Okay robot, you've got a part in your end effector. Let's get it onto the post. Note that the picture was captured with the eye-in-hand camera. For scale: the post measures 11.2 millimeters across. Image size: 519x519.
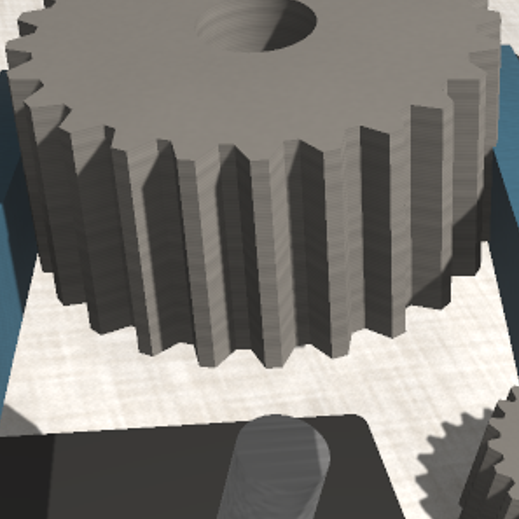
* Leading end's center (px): (268, 207)
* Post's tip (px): (283, 450)
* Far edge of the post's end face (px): (290, 416)
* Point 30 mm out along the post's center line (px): (339, 248)
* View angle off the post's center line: 44.5 degrees
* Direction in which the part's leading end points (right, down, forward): [0.03, 0.89, 0.46]
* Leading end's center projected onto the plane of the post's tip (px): (212, 441)
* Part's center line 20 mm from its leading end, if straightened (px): (308, 42)
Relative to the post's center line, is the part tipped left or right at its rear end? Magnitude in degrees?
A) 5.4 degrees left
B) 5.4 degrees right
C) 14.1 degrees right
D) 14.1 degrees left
D
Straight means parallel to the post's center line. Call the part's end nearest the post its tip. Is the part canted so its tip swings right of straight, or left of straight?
Right
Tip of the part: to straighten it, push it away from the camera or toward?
Toward
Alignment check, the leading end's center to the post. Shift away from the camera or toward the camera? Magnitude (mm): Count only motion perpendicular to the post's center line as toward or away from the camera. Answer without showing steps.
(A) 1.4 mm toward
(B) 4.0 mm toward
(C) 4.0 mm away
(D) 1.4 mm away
D
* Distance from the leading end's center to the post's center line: 8.4 mm
